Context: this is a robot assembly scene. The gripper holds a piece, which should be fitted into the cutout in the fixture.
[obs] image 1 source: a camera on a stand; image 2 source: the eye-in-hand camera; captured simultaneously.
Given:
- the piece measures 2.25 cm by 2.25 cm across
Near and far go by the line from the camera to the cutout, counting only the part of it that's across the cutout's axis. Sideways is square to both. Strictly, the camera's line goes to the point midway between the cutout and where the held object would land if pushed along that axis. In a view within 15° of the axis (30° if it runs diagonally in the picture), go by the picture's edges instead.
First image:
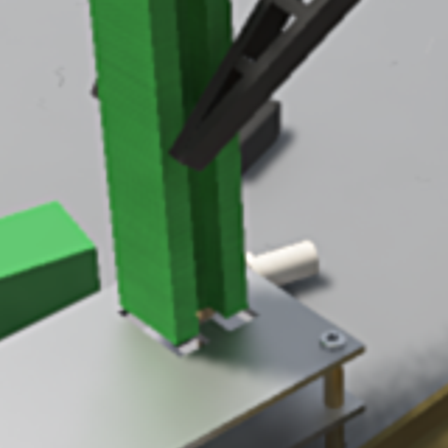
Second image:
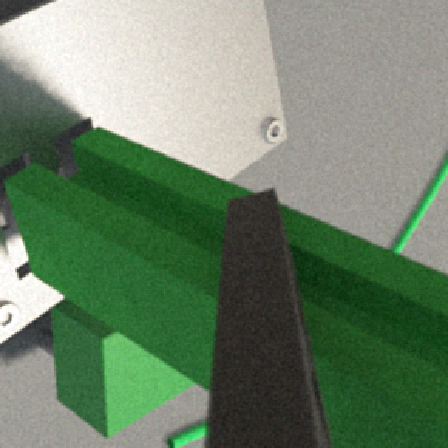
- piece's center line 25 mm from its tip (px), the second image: [142, 240]
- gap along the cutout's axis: 2.0 mm
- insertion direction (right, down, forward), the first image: [0.03, 0.78, 0.63]
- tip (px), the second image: [65, 199]
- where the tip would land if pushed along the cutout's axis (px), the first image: [184, 314]
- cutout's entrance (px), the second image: [55, 197]
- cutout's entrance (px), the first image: [188, 313]

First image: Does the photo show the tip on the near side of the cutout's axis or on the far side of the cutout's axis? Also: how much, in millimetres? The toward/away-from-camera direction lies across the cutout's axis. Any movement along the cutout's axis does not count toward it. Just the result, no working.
0.3 mm to the near side
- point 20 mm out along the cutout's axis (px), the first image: [183, 246]
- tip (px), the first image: [184, 308]
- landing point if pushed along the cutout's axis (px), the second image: [59, 196]
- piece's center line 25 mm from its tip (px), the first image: [177, 223]

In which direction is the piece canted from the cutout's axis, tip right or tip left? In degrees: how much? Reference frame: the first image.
0°

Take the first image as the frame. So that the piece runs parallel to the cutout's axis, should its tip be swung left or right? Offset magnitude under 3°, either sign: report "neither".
neither
